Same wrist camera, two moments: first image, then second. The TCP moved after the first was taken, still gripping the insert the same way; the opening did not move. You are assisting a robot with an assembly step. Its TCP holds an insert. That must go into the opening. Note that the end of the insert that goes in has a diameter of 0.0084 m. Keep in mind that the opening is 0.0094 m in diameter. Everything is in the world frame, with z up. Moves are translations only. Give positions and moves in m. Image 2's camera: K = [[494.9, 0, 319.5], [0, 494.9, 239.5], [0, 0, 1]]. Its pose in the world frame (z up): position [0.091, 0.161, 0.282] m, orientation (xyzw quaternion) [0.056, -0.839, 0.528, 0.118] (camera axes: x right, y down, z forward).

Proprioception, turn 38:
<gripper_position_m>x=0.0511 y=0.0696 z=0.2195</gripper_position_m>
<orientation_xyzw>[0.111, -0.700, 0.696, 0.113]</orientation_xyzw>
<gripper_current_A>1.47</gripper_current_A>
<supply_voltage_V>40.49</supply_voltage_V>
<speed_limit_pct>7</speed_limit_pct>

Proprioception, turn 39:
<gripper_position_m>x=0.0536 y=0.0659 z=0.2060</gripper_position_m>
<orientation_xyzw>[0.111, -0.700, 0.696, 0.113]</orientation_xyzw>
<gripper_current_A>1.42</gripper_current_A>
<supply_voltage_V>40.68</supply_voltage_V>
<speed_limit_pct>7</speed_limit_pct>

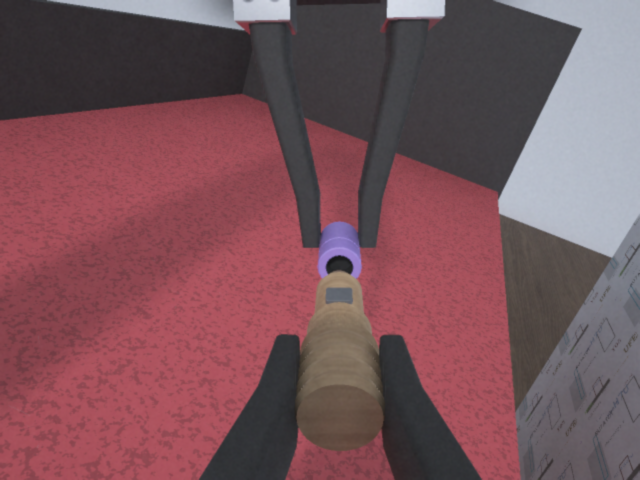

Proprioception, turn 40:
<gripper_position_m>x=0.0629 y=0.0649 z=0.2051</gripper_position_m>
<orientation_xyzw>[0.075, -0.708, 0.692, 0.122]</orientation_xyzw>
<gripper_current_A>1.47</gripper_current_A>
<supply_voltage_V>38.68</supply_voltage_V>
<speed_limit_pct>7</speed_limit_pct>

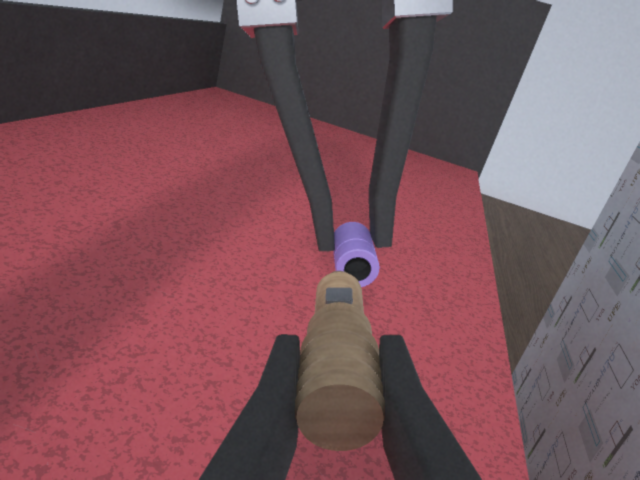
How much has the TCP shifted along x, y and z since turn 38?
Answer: x=0.0118 y=-0.0047 z=-0.0144
